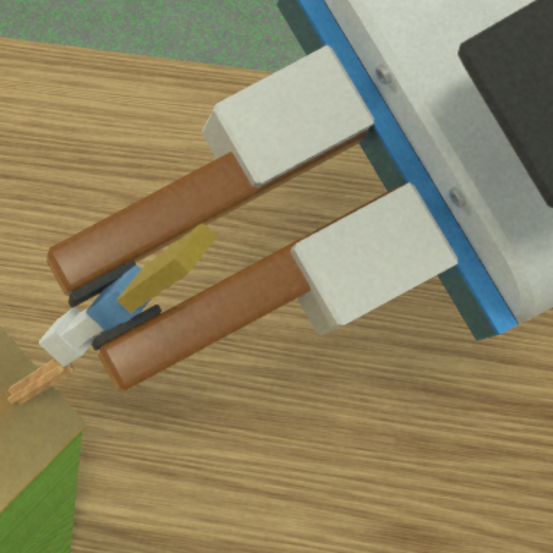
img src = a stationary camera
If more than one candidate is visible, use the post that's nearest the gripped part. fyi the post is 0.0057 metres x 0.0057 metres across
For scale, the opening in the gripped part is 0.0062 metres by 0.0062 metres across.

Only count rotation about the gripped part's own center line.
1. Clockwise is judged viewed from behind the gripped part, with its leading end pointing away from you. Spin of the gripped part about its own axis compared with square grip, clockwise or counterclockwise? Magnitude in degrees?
counterclockwise, 21.1°
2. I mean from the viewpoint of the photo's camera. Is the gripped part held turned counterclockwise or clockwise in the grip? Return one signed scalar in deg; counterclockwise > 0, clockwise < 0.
21.1
